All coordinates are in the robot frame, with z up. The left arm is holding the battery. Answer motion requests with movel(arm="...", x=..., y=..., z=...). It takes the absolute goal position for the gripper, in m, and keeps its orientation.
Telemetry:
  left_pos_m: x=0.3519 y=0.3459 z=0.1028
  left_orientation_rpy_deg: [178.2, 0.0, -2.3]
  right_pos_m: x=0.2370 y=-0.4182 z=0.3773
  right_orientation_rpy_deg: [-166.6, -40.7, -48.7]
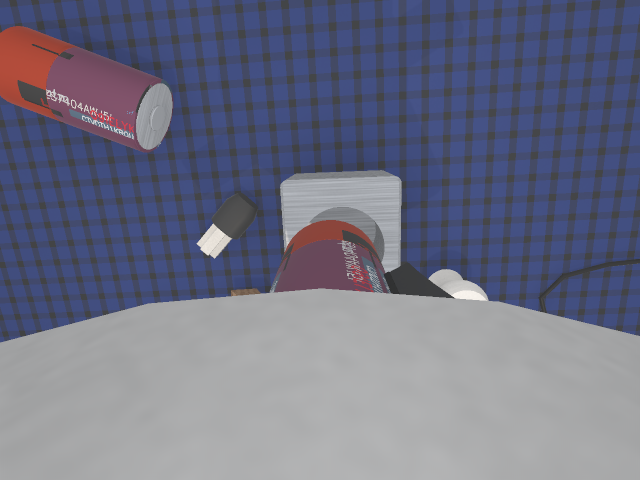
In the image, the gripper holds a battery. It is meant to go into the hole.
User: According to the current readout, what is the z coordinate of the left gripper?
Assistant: 0.1028 m
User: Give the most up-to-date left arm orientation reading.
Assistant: [178.2, 0.0, -2.3]
